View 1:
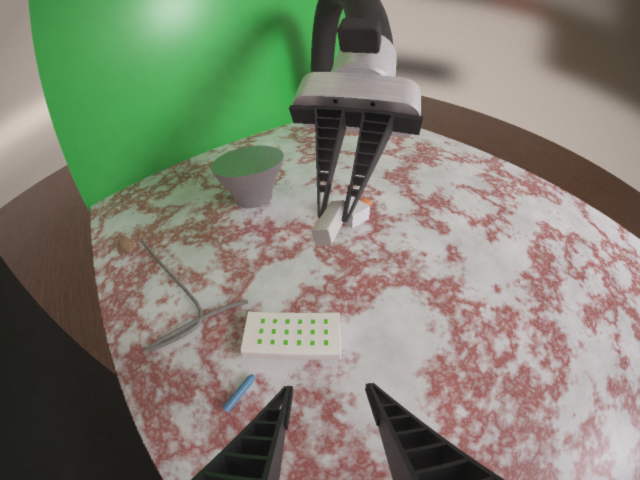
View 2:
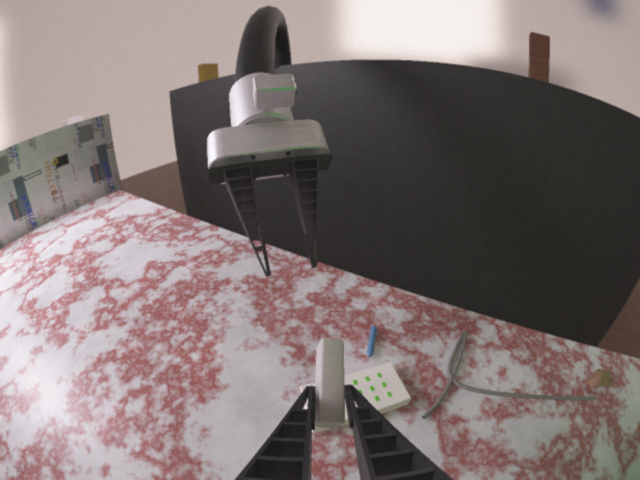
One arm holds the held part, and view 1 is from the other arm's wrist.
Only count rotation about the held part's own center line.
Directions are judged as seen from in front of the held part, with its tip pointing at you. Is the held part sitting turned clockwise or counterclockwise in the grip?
counterclockwise
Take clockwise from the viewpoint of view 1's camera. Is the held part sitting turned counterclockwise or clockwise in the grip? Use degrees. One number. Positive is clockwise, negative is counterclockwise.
-15
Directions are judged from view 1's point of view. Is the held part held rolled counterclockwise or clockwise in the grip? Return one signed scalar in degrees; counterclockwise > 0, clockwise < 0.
15
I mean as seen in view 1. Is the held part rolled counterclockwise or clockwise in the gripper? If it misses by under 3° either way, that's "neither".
counterclockwise
